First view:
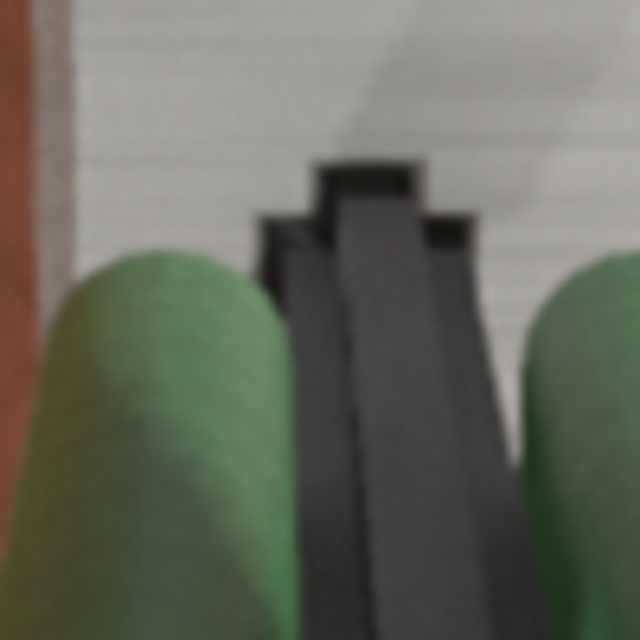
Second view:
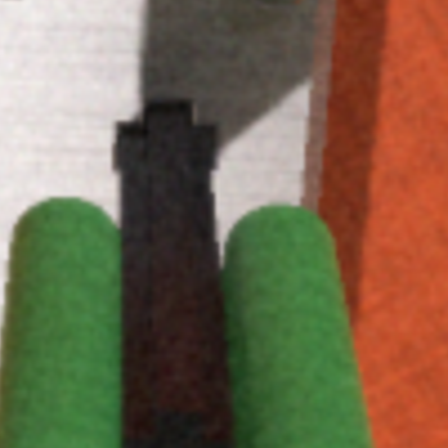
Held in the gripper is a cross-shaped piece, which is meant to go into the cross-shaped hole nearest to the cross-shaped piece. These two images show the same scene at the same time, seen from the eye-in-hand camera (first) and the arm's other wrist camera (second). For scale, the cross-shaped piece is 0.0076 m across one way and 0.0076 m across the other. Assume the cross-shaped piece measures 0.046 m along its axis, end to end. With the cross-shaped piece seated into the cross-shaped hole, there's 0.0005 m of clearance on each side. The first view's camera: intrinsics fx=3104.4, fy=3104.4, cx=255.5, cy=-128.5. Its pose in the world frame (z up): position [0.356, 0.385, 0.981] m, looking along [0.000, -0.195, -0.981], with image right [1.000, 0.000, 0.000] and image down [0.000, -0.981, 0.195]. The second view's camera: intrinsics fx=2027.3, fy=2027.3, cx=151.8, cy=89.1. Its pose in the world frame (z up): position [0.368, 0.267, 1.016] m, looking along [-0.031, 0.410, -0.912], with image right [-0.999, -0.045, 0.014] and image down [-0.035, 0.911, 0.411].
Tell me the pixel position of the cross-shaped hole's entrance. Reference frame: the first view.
(366, 267)

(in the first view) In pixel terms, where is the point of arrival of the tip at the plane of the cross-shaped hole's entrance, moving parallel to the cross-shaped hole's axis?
(374, 272)

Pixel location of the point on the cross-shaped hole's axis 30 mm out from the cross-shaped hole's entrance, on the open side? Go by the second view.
(175, 325)

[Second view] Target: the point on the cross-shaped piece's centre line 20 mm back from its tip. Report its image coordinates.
(168, 268)

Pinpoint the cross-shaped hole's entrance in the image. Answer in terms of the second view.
(167, 147)

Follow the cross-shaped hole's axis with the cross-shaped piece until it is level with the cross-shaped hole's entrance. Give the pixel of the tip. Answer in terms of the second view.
(163, 145)

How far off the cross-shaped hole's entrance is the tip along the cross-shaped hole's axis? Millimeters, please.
1.9 mm

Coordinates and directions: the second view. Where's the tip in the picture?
(163, 154)

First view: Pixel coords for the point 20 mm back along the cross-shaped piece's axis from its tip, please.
(398, 474)

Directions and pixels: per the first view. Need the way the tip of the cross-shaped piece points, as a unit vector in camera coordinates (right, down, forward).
[0.00, -0.19, 0.98]

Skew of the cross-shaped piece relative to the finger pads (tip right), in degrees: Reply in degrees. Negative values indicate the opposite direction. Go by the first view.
0.0

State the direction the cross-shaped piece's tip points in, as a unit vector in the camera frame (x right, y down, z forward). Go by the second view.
[-0.01, -0.41, 0.91]

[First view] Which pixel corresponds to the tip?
(376, 286)

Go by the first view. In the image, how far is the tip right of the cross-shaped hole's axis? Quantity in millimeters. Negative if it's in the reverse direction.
0.3

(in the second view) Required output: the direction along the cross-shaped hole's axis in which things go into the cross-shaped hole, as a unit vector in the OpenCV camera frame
[-0.01, -0.41, 0.91]
